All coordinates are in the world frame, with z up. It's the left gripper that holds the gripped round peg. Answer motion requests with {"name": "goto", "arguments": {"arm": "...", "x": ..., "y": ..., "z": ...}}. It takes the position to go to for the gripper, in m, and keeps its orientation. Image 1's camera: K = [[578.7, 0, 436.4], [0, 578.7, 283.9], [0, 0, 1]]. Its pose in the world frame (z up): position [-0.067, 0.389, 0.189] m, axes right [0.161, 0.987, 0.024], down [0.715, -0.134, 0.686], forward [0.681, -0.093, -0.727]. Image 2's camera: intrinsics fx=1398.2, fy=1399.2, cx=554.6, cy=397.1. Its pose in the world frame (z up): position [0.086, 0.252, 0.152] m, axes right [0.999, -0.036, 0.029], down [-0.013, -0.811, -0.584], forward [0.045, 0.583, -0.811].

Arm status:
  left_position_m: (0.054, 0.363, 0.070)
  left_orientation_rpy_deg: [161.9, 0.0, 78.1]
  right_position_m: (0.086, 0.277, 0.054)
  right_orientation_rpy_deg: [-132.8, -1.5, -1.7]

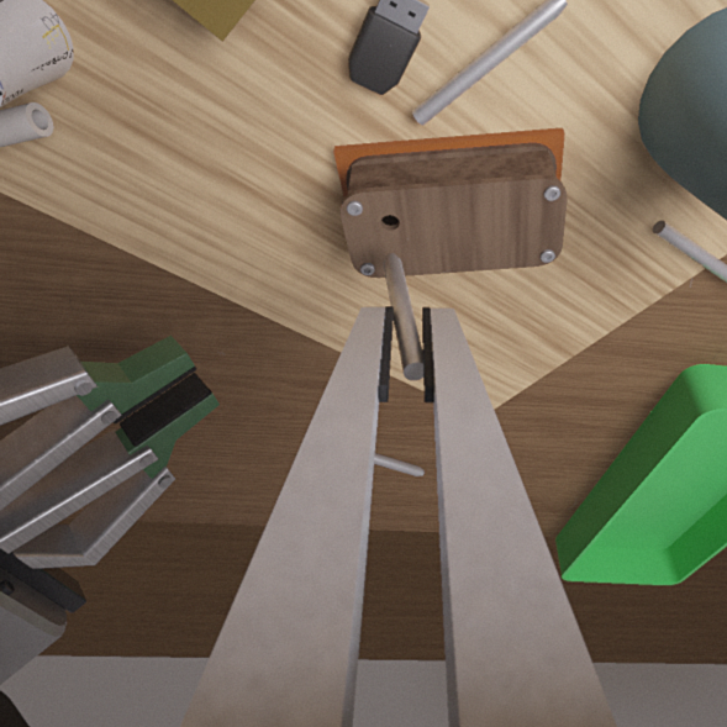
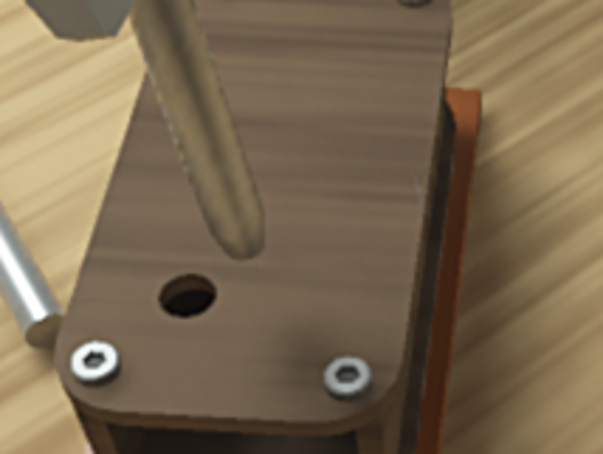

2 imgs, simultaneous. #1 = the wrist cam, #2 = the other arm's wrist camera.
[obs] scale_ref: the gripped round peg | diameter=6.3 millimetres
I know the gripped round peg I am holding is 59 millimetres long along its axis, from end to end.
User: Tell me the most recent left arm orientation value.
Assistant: [161.9, 0.0, 78.1]

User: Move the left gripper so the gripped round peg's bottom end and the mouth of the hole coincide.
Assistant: {"name": "goto", "arguments": {"arm": "left", "x": 0.046, "y": 0.364, "z": 0.061}}

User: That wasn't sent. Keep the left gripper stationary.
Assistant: {"name": "goto", "arguments": {"arm": "left", "x": 0.054, "y": 0.363, "z": 0.070}}
